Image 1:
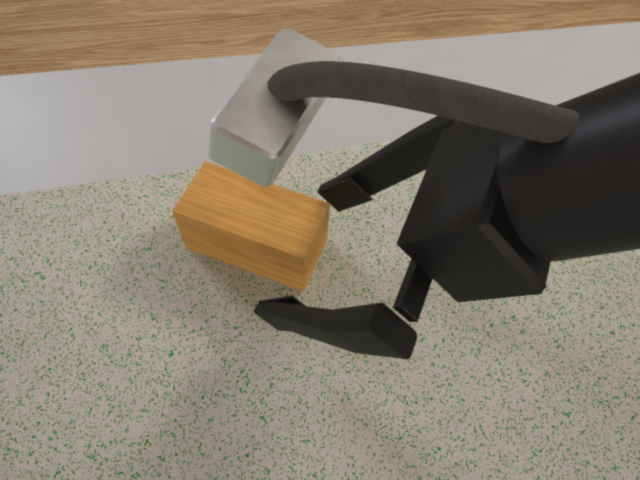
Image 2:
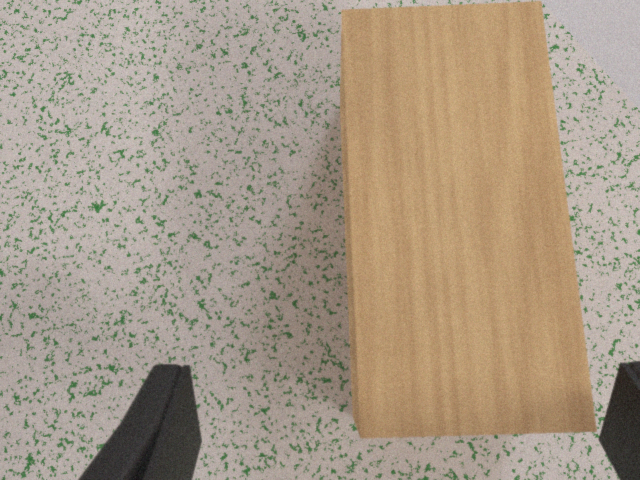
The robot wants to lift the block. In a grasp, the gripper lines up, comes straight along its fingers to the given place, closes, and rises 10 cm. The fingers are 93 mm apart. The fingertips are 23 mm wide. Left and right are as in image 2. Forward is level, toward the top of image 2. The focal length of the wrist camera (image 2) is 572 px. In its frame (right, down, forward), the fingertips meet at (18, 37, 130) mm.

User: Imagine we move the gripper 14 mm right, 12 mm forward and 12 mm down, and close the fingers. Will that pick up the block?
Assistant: Yes.
